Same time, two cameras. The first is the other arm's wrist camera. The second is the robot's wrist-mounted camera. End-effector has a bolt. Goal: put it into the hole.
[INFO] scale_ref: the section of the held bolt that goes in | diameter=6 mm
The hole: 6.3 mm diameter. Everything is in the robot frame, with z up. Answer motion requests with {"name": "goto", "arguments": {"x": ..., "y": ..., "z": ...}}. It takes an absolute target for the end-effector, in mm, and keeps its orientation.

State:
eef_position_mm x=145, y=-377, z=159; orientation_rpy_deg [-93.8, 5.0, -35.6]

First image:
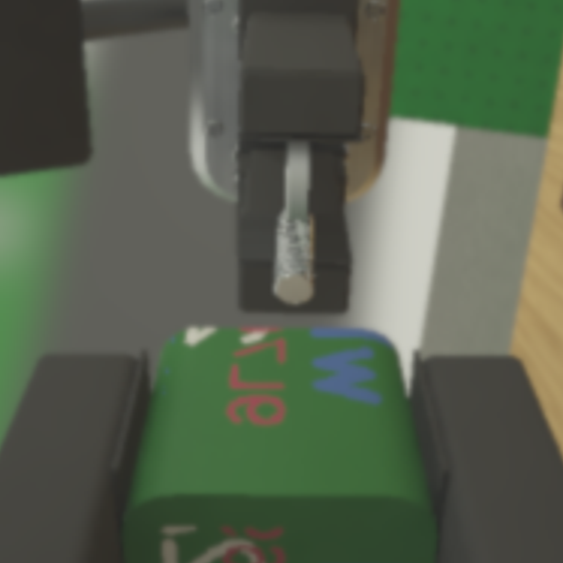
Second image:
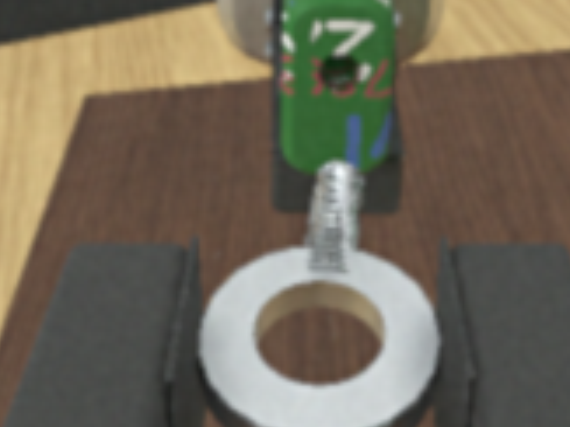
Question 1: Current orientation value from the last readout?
[-93.8, 5.0, -35.6]
